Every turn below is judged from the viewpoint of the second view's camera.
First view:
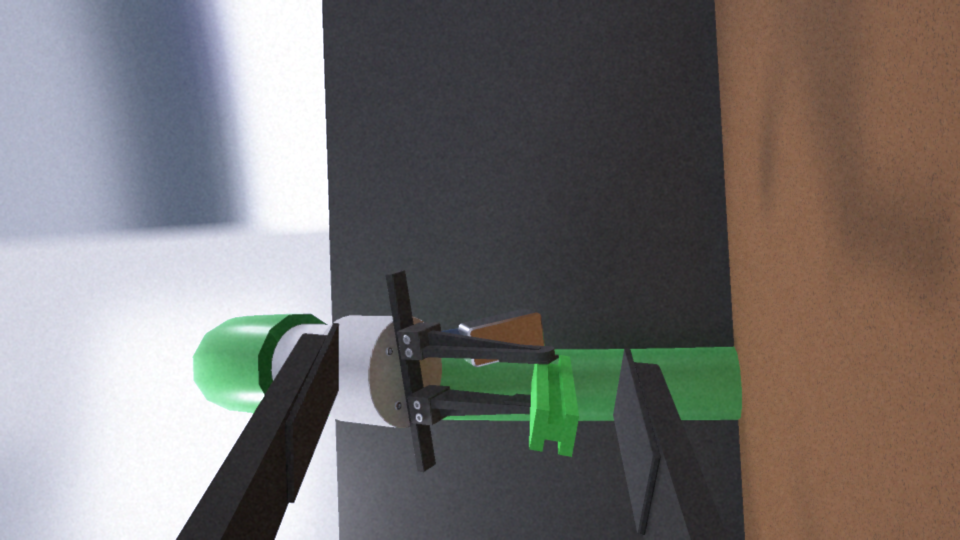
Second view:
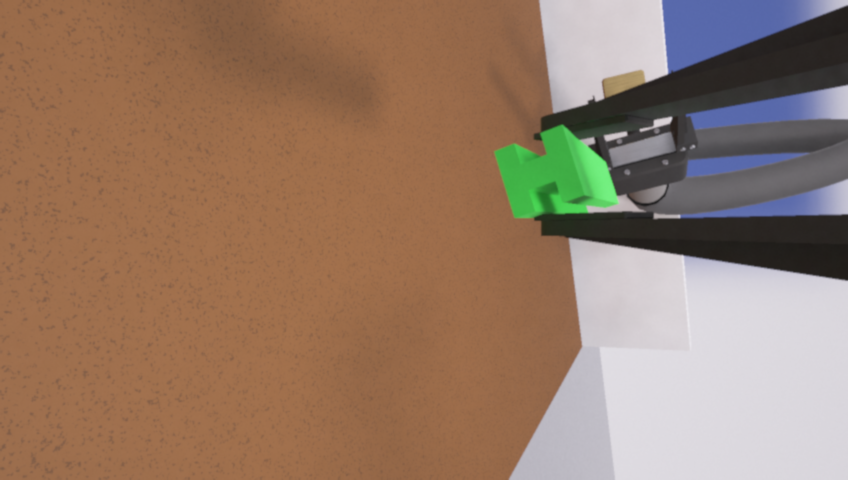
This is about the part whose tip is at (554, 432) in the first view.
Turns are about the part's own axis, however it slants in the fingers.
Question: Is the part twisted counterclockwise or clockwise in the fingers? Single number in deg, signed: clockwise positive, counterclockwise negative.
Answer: -16.9
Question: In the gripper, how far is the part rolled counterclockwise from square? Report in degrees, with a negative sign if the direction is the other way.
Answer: 16.9
